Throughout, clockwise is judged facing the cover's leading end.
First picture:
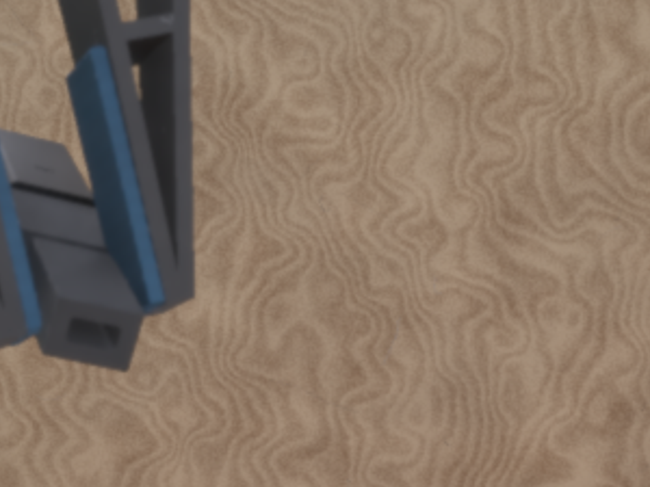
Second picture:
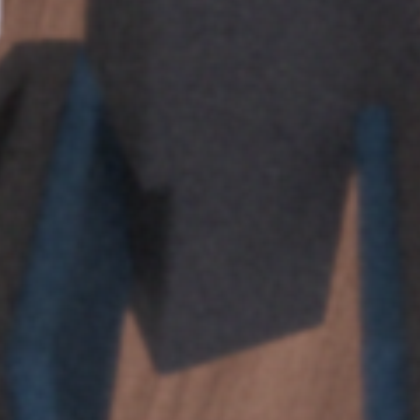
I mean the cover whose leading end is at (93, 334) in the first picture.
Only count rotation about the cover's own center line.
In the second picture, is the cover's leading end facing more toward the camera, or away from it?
away

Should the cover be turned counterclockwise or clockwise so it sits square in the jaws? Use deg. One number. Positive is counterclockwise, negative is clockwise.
22.4
